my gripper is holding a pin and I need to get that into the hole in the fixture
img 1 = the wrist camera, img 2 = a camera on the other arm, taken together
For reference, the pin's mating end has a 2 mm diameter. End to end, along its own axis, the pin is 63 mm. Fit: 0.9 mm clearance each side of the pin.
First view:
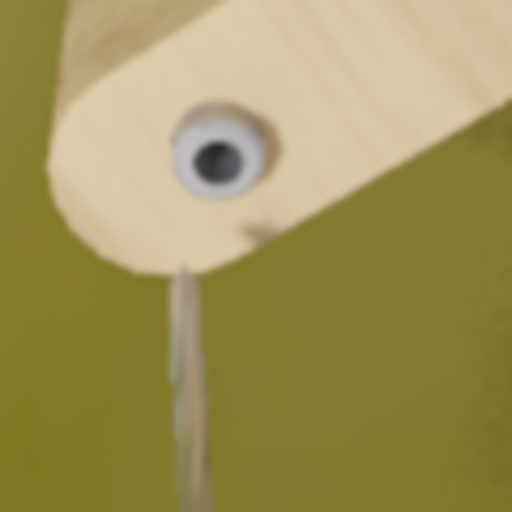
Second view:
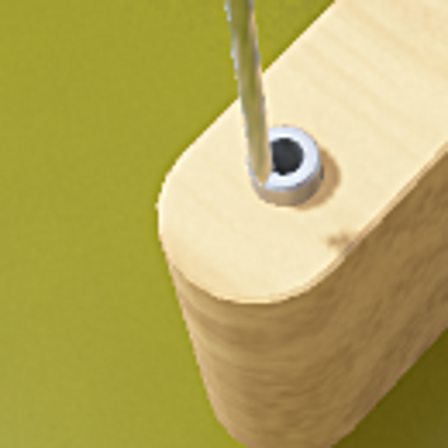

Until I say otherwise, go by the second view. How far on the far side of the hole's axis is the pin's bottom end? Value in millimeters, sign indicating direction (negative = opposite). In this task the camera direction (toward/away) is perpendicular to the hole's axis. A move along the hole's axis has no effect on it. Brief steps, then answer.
The second view: tip at [264, 185], hole at [283, 156]
The first view: tip at [183, 265], hole at [218, 163]
Let g be the gap along the axis, d the offset away from the second view's camera, and s the offset to the right in the second view
s ≈ -2.2 mm
In the second view it looks -2.2 mm out along the axis: 0.45 g + 0.89 d + 0.01 s = -2.2
In the first view it looks 7.2 mm out along the axis: 0.48 g - 0.87 d + 0.1 s = 7.2
Solving: g = 5.8 mm, d = -5.4 mm
So: -5.4
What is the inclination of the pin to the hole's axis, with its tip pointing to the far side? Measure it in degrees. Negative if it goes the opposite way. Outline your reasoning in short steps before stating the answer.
If it were straight, the pin would be seen about 26° from end-on
It's seen about 28° from end-on
Its back end leans 28 - 26 = 2° to the far side, so its tip points to the near side
So: -2
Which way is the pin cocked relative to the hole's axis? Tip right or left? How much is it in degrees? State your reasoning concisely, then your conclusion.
Tip at [264, 185]
20 mm back along its center line: [247, 65]
If it were straight, that would be at [243, 74]
The difference has a component of 5.5 px right
At about 12.64 px/mm, that's 5.5 / 12.64 = 0.4 mm
Its back end leans asin(0.4 / 20) = 1° that way, so its tip points left
So: Left, 1 degree
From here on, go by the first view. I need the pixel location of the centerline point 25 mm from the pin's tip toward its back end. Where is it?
[193, 467]
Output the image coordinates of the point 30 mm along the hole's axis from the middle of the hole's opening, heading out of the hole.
[226, 402]
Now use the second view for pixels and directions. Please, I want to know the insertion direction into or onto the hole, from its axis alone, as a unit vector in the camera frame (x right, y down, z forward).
[0.00, 0.35, 0.94]
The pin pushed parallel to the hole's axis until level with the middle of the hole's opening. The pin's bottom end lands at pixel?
[269, 212]
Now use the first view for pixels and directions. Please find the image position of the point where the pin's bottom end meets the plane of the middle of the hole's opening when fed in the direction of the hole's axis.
[183, 224]
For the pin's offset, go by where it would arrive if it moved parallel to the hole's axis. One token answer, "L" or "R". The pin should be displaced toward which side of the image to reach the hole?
R
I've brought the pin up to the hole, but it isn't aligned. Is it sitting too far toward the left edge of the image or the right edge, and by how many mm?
The left edge, 2.7 mm
